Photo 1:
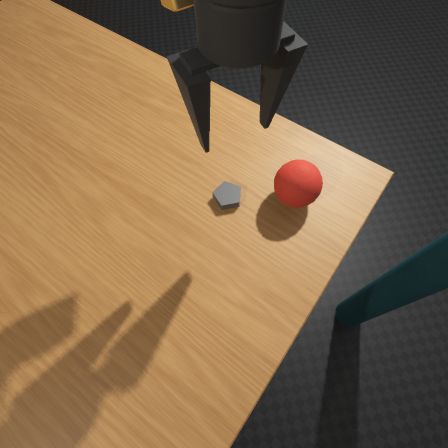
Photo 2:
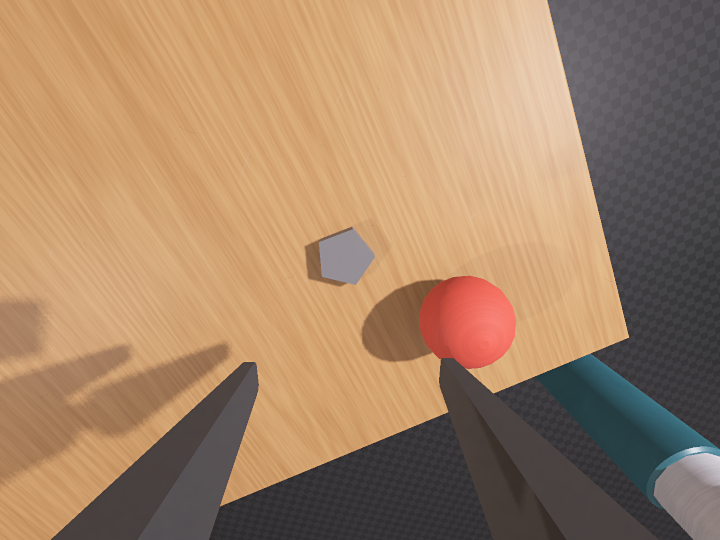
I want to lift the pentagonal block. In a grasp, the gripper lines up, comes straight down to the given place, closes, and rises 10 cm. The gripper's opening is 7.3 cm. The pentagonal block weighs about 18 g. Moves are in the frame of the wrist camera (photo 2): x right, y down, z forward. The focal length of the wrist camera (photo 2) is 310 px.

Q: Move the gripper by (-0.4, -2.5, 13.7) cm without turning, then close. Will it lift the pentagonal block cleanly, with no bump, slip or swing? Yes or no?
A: No

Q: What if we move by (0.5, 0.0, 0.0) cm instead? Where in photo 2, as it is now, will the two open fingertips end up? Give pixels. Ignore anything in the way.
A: (270, 374) and (452, 370)

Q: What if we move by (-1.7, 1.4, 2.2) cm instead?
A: (237, 389) and (393, 385)

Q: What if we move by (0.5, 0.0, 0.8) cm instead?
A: (276, 367) and (447, 364)

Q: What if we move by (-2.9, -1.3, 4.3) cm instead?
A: (229, 322) and (365, 320)

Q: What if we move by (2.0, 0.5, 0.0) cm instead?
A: (308, 386) and (489, 382)

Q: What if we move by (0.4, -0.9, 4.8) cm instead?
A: (293, 329) and (425, 326)

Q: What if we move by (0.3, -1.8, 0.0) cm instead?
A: (264, 329) and (446, 326)

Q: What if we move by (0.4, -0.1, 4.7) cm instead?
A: (293, 343) and (426, 341)
